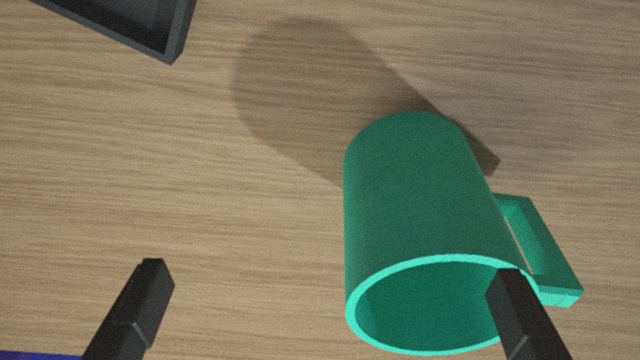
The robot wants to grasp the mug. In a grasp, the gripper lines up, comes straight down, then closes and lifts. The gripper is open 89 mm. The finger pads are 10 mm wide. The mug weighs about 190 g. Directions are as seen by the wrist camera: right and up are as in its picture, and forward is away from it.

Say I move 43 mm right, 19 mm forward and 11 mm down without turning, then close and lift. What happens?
The fingers miss it, and close on air.
